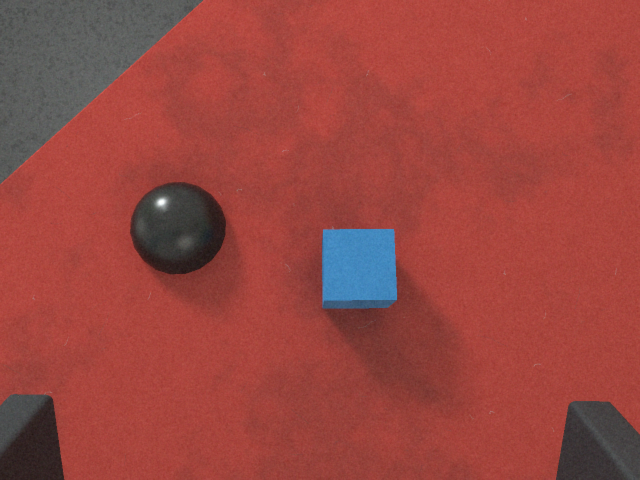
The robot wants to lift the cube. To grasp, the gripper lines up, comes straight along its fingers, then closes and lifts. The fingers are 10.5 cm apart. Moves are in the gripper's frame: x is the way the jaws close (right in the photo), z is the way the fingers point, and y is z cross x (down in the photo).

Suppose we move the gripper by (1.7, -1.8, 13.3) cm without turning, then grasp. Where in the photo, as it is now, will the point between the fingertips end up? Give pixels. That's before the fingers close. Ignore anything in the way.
(354, 213)

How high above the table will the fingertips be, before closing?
2.5 cm

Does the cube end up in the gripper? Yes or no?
Yes

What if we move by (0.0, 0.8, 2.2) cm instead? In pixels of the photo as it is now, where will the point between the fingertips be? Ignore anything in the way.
(310, 417)

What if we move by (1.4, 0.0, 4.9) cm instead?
(358, 339)
